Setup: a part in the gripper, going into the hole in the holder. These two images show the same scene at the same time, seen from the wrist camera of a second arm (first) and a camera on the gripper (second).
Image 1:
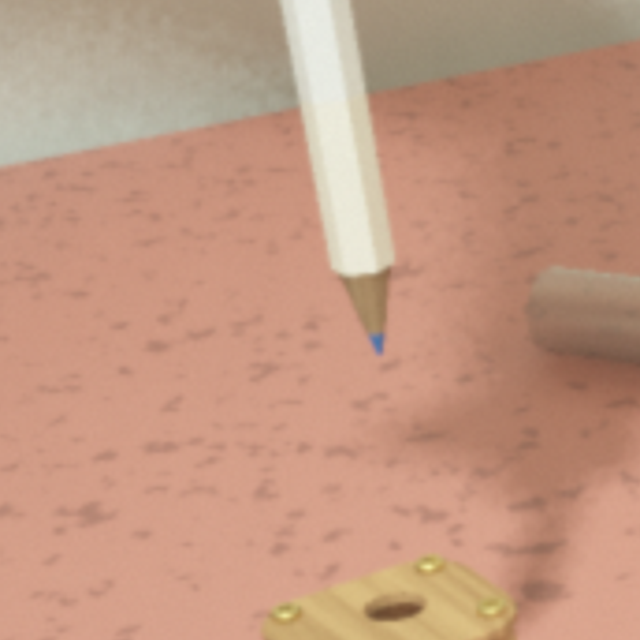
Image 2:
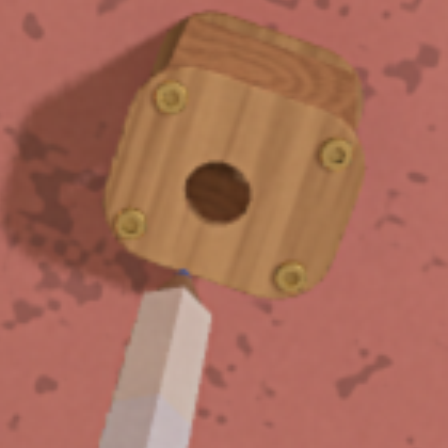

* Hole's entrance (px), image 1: [395, 606]
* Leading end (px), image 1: [379, 353]
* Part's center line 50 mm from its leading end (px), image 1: [318, 19]
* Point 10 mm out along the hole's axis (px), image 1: [386, 551]
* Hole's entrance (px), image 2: [217, 194]
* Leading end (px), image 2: [183, 272]
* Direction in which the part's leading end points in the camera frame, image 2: [-0.01, -0.42, 0.91]
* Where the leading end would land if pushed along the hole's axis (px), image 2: [214, 161]
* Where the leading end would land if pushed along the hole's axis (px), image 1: [419, 613]
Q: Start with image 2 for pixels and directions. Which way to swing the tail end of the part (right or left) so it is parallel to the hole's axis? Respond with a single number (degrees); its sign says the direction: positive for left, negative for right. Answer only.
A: 1
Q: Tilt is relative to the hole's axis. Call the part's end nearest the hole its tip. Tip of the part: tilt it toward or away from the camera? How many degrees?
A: Away, 2°
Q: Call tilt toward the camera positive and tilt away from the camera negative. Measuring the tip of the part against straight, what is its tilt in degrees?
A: +2°
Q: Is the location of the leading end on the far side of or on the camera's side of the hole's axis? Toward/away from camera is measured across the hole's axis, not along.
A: Camera's side
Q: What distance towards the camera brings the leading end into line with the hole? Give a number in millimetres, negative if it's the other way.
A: -5
